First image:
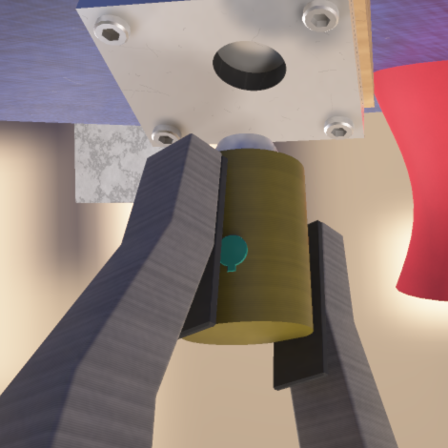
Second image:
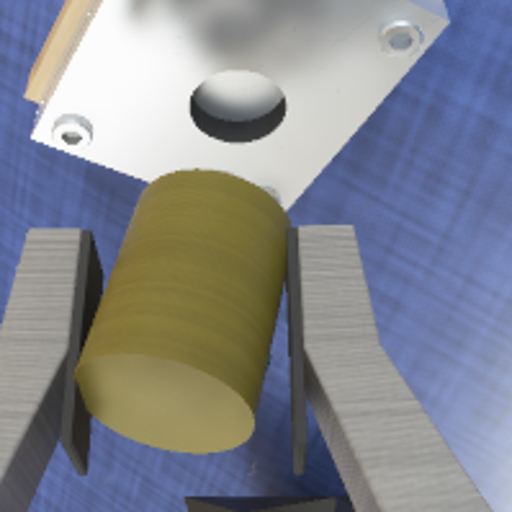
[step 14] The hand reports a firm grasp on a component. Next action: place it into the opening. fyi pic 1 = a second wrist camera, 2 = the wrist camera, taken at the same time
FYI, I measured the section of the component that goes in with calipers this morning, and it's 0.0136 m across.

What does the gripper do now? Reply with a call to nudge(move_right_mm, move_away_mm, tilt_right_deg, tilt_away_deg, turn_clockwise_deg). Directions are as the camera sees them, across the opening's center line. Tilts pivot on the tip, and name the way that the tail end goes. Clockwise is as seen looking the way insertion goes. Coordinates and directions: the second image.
nudge(2.1, 0.2, 11, 1, 0)
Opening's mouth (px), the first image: (249, 67)
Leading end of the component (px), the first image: (245, 145)
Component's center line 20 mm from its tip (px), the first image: (246, 245)
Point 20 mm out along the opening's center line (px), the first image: (238, 144)
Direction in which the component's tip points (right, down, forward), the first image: [-0.05, -0.88, 0.47]
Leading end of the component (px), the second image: (223, 196)
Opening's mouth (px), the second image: (237, 108)
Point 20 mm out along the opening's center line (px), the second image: (237, 203)
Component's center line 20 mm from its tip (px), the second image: (191, 307)
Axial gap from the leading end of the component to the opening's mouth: 19 mm
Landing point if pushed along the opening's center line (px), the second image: (224, 107)
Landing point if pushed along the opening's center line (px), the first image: (255, 72)
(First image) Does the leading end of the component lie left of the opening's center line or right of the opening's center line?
Right
